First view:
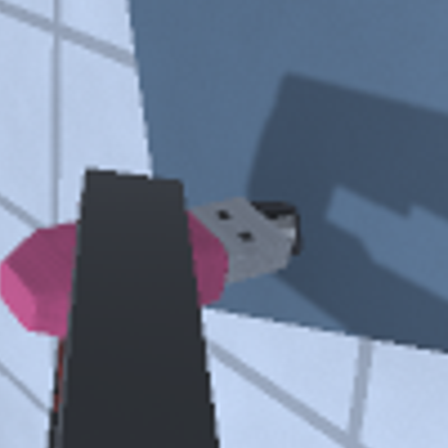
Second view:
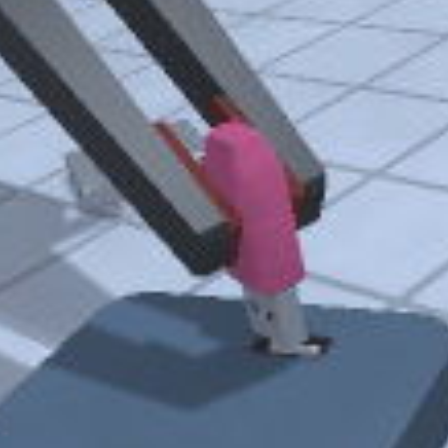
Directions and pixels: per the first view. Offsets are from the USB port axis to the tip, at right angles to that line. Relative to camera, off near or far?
Near

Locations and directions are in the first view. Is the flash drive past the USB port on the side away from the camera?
No

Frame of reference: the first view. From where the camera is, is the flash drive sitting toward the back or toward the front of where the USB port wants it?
front

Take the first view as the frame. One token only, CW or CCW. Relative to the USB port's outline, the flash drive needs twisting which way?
CCW
